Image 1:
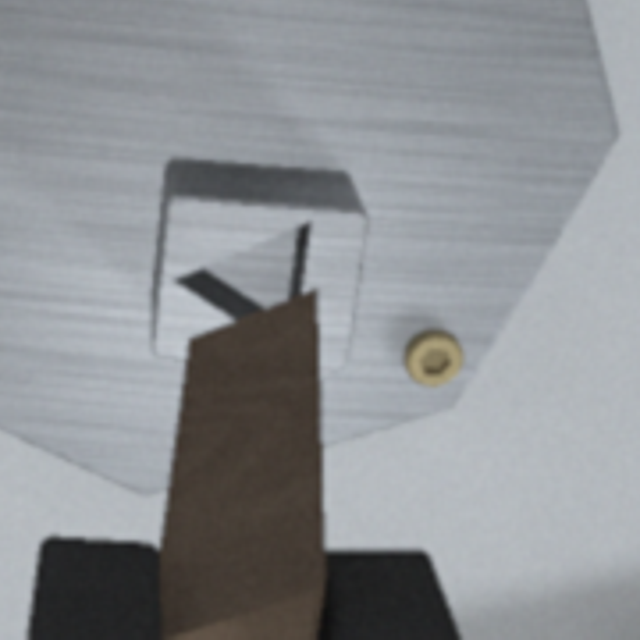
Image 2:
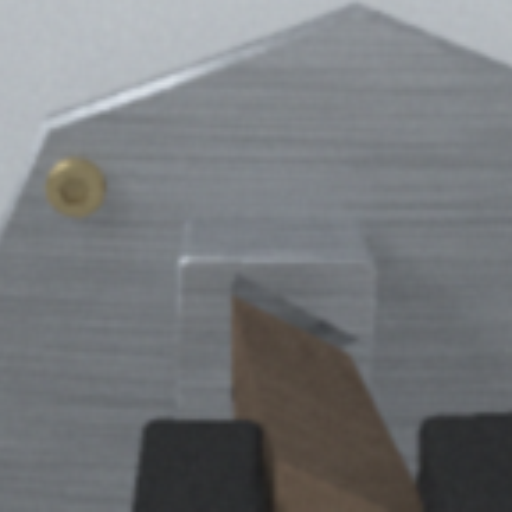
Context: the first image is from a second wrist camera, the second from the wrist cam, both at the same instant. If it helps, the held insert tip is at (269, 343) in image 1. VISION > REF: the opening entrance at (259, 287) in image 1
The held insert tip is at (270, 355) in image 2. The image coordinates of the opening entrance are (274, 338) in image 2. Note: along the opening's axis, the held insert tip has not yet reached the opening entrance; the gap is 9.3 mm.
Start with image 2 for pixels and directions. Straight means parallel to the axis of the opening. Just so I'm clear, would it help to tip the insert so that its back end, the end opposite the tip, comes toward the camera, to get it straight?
No
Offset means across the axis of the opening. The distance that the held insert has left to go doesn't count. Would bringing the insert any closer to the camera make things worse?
Yes
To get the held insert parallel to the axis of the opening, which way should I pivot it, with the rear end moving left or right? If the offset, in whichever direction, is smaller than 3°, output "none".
Left
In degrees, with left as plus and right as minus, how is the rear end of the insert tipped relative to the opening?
-4.8°
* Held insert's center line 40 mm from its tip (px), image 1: (260, 602)
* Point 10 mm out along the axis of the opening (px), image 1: (266, 325)
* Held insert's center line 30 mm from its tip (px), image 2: (306, 465)
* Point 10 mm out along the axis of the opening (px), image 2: (276, 376)
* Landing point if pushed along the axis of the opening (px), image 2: (269, 320)
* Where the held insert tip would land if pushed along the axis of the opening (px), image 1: (262, 306)
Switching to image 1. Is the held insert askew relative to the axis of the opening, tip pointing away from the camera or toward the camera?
Toward
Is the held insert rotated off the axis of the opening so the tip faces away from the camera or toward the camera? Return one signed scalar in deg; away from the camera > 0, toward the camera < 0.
-4.3
